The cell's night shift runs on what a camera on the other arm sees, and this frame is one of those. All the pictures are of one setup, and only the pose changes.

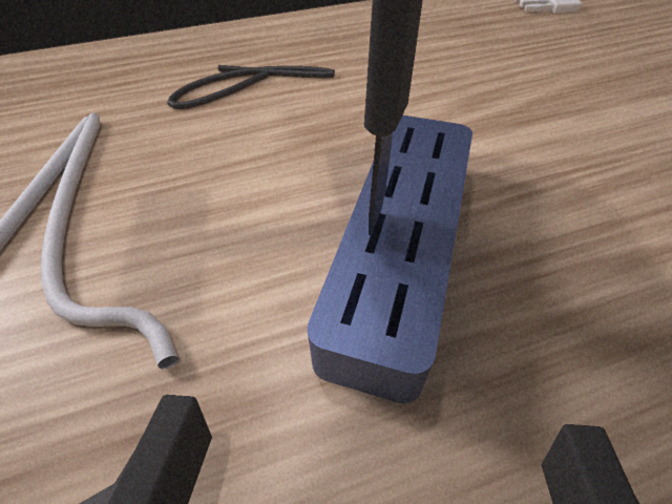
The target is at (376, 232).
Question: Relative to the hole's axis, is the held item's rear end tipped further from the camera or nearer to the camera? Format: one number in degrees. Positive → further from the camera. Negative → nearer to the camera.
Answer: 7
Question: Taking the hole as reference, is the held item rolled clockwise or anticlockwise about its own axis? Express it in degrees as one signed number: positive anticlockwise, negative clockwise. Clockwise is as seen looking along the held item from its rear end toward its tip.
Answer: -1
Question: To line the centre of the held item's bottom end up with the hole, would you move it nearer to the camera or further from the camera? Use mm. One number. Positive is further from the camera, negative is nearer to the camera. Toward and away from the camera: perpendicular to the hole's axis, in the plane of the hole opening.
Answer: -2.5
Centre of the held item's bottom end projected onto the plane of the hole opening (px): (375, 227)

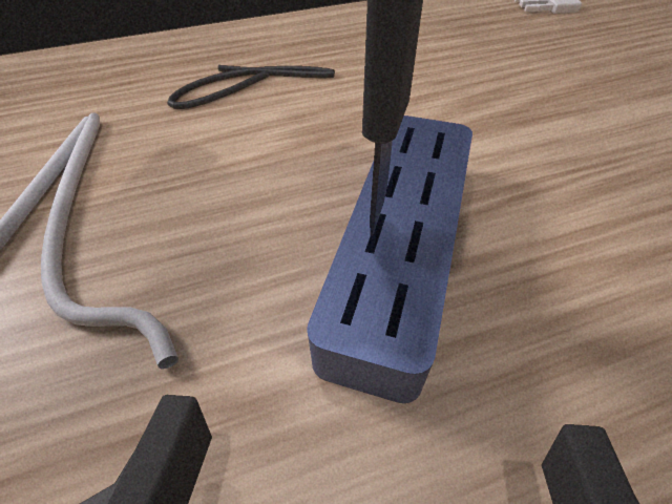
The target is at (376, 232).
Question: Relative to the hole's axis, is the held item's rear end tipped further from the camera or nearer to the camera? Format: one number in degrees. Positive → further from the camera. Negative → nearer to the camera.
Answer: 0
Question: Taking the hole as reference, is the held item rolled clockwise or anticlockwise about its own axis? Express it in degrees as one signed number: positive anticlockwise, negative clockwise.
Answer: 0
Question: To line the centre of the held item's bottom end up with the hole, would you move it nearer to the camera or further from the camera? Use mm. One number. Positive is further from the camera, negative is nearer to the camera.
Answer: 0.0
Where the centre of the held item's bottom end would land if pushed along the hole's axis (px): (376, 232)

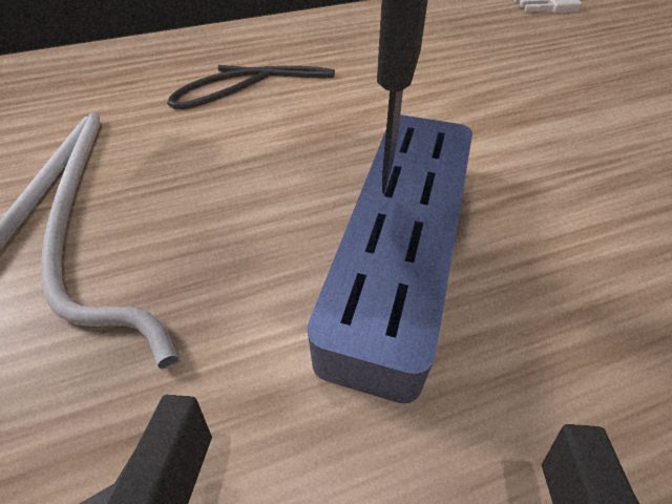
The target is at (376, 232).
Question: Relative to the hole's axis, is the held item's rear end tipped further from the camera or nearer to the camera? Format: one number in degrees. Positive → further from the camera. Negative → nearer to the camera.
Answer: -1
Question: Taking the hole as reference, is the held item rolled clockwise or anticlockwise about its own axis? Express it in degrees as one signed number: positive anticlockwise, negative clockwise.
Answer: 2
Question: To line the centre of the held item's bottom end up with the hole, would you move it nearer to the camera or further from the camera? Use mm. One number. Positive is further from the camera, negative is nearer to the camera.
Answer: -11.1
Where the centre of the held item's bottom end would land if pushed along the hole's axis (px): (384, 210)

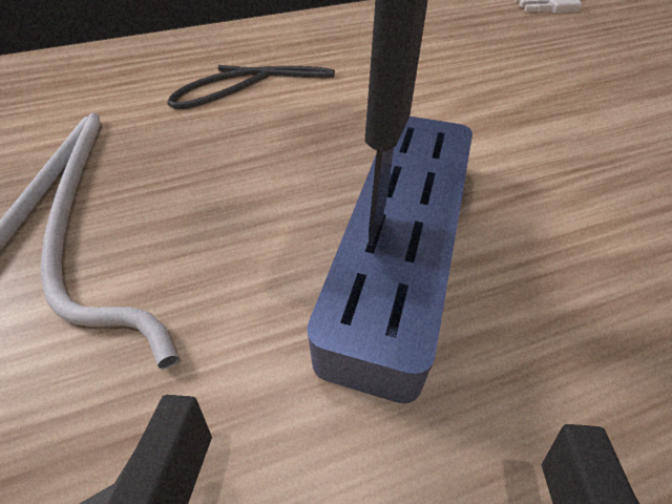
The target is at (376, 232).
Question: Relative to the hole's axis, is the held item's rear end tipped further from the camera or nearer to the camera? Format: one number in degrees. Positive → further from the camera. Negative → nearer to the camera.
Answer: 6
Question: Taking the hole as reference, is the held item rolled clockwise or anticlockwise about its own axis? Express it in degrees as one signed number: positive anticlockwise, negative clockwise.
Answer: -2
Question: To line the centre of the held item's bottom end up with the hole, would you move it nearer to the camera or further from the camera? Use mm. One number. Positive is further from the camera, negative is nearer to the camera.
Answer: -0.1
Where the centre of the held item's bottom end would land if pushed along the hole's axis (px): (376, 232)

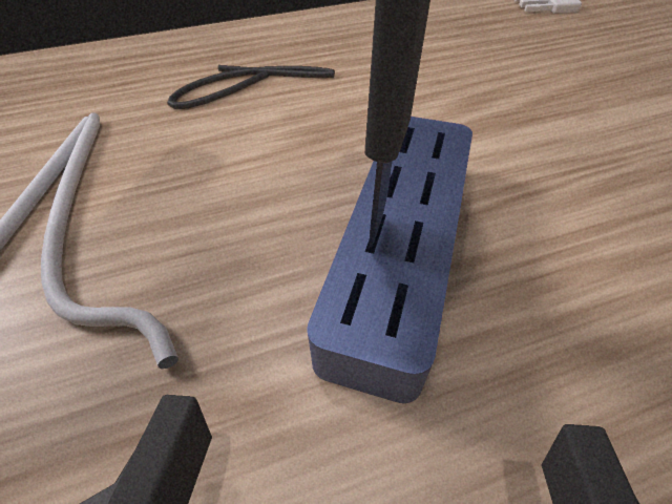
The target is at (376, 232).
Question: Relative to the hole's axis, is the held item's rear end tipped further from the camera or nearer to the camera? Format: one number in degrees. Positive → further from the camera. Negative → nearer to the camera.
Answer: -1
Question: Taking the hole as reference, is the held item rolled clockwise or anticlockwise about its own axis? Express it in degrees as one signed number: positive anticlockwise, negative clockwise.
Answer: 0
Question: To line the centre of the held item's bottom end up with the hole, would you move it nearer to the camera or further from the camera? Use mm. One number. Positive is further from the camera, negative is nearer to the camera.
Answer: 0.3
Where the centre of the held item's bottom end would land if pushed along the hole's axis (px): (376, 233)
